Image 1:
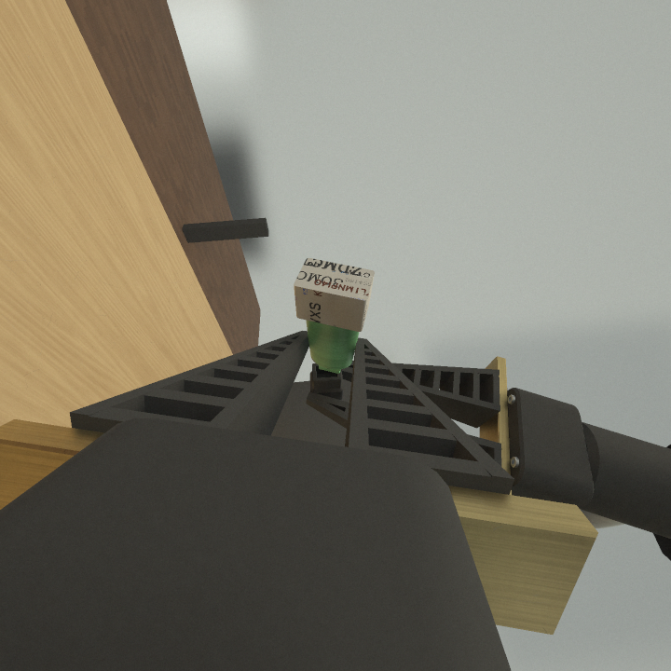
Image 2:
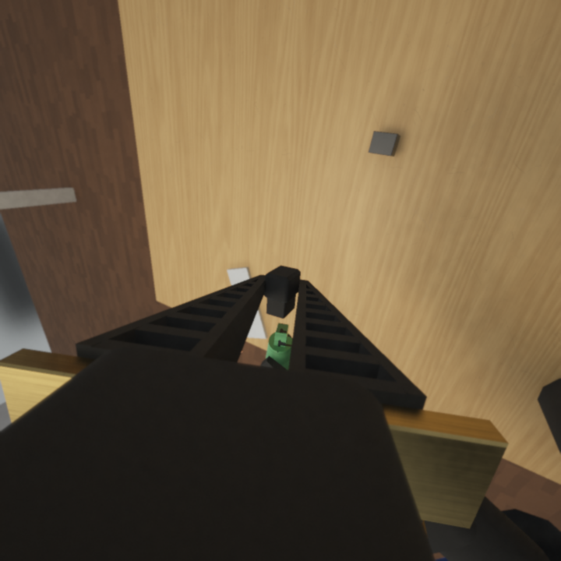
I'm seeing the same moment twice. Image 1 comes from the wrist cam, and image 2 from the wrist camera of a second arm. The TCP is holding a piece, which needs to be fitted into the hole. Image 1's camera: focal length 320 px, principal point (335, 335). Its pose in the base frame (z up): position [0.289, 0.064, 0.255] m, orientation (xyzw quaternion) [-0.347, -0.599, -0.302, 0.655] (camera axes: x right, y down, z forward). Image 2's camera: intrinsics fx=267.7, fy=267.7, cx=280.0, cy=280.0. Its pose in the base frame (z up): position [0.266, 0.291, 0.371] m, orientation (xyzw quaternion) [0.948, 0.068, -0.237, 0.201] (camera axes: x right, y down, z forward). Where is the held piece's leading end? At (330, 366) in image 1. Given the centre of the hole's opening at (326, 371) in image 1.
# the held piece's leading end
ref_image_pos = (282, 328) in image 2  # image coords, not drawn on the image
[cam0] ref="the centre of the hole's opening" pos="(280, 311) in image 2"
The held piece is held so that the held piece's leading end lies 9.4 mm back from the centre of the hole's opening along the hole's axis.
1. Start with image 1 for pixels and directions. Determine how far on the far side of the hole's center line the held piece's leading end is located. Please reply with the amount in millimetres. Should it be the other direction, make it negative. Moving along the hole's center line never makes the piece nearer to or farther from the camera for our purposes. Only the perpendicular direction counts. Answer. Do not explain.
-2.4
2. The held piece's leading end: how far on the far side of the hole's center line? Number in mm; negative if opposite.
-2.4
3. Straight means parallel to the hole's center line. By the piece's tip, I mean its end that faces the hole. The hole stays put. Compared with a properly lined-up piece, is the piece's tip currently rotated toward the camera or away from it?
The tip is rotated 2.9° toward the camera.
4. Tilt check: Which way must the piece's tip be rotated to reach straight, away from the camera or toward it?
The tip must be rotated 2.9° away from the camera.
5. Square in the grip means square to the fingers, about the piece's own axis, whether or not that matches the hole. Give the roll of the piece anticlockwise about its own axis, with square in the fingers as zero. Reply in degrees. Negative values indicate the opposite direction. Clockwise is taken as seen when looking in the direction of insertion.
-6.9
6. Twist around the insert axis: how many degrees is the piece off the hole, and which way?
18.9°, clockwise
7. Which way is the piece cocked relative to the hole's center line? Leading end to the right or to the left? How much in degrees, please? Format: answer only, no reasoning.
0.3 deg left
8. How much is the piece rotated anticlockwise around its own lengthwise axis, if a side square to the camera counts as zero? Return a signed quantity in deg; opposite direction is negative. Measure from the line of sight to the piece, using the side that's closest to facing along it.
-12.9
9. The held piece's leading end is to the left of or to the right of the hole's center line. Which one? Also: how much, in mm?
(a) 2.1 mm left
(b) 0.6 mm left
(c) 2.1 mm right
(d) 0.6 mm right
c
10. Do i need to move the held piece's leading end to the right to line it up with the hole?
No
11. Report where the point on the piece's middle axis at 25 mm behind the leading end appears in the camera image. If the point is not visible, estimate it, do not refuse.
(332, 335)
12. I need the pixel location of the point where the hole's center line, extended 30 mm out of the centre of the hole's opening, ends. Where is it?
(327, 338)
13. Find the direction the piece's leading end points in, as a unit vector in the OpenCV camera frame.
[-0.04, 0.62, 0.78]
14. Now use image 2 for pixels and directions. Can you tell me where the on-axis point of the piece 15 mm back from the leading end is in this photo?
(279, 350)
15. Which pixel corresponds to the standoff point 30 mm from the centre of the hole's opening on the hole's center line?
(277, 355)
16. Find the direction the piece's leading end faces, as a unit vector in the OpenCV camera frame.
[0.11, -0.92, -0.38]
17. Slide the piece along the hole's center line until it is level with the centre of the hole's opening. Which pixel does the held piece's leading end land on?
(283, 313)
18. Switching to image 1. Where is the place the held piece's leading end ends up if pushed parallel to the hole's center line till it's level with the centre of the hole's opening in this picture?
(330, 375)
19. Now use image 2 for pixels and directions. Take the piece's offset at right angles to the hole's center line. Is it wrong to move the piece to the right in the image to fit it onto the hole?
Yes
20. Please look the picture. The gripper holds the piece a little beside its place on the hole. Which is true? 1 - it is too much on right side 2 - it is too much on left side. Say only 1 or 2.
1
